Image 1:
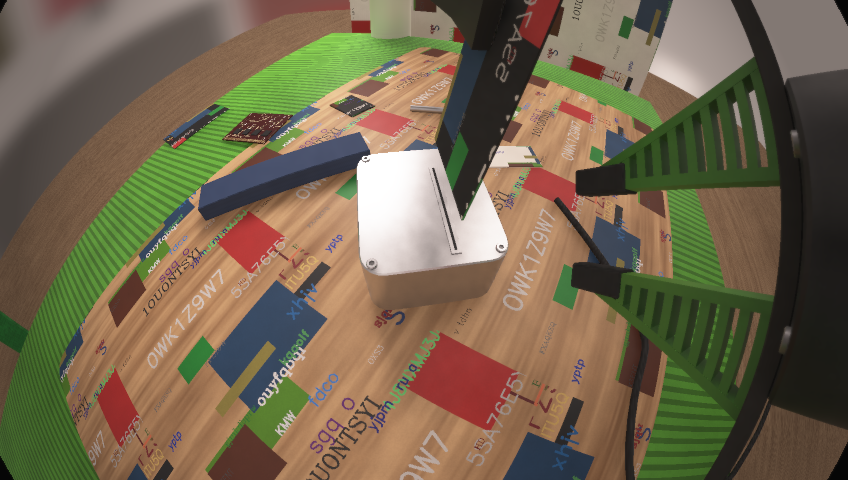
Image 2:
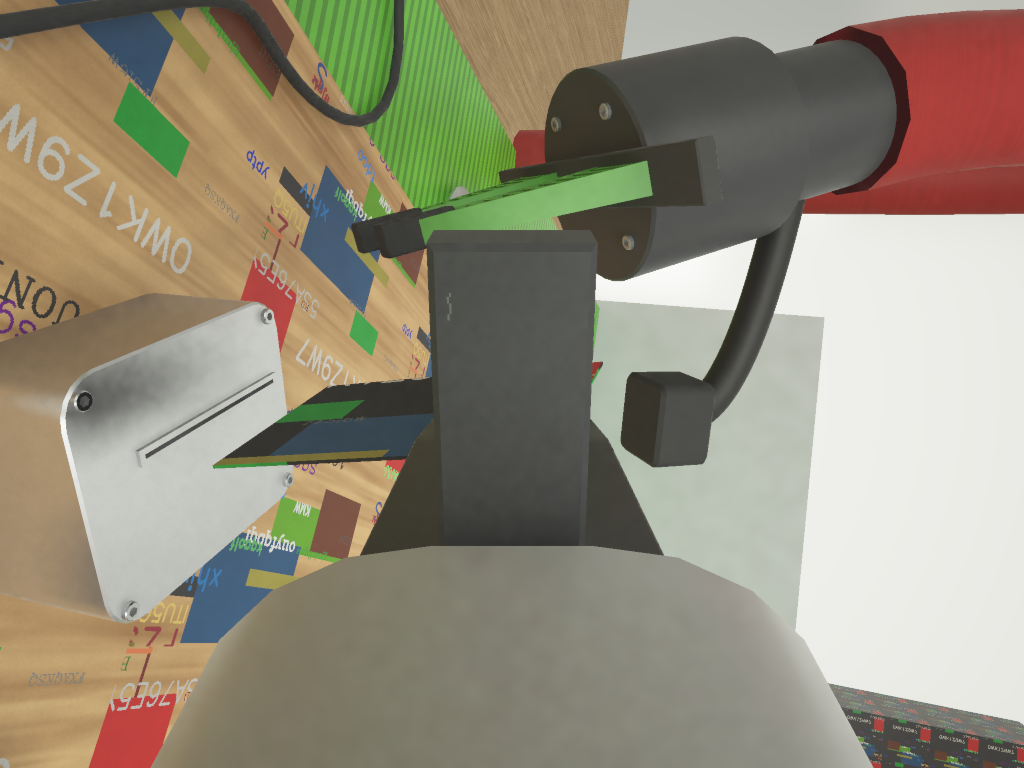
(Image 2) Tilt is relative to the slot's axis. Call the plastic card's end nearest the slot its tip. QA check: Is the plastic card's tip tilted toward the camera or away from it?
The tip is tilted 5.3° away from the camera.
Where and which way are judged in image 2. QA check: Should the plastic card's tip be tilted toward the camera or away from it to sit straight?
The tip should be tilted 5.3° toward the camera.
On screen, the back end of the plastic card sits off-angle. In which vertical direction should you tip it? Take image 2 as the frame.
Down
